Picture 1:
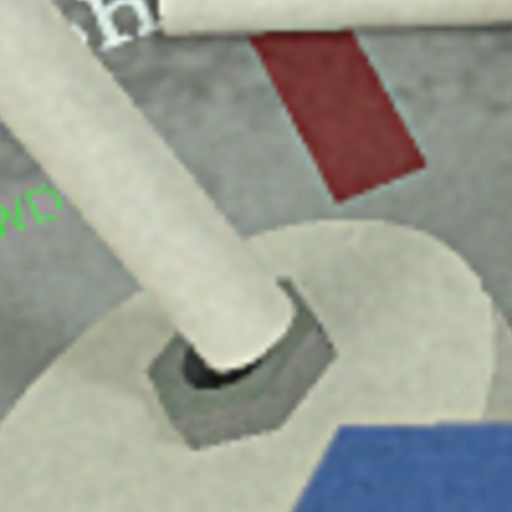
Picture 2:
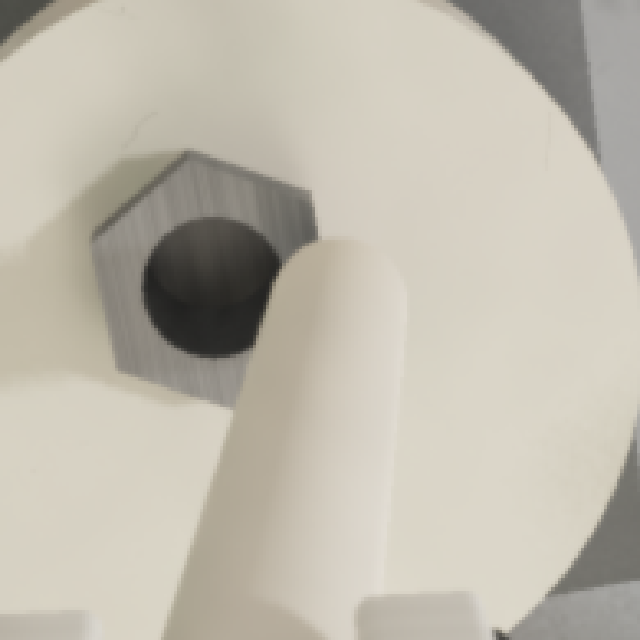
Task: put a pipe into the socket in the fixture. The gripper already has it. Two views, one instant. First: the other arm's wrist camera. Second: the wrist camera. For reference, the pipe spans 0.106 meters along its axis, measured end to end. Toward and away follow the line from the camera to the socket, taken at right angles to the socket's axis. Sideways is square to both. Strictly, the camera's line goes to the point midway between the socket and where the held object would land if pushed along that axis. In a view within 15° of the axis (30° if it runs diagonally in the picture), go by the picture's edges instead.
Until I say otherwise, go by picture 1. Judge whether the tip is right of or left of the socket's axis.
Right
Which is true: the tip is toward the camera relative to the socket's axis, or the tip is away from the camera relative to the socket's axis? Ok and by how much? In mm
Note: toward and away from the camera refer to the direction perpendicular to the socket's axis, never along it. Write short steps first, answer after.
Picture 1: tip at (249, 331), socket at (230, 348)
Picture 2: tip at (339, 304), socket at (213, 288)
Let g be the gap along the axis, d the offset away from picture 1's camera, and s the offset to the right in picture 1
s ≈ 3.0 mm
In picture 1 it looks 0.2 mm out along the axis: 0.81 g + 0.59 d = 0.2
In picture 2 it looks 10.9 mm across the axis (right is positive): -0.96 d + 0.29 s = 10.9
Solving: g = 7.9 mm, d = -10.4 mm
=> Toward, 10.4 mm
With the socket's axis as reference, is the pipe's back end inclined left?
Yes
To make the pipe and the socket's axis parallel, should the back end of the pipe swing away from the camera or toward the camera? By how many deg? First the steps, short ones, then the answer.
If it were straight, the pipe would be seen about 54° from end-on
It's seen about 60° from end-on
Its back end leans 60 - 54 = 6° away from the camera, so its tip points toward the camera
=> Toward, 6°
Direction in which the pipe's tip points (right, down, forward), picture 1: [0.41, 0.73, 0.55]
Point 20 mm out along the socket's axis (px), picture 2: (216, 344)
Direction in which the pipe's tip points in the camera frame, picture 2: [0.06, -0.38, 0.92]
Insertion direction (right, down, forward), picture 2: [-0.05, -0.38, 0.92]
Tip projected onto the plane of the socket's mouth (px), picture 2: (334, 284)
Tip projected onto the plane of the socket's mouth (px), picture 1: (282, 374)
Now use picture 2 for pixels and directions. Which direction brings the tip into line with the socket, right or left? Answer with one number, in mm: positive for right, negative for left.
-10.9
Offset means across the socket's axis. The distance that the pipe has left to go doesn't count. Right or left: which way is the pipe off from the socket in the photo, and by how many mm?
Right, 10.9 mm
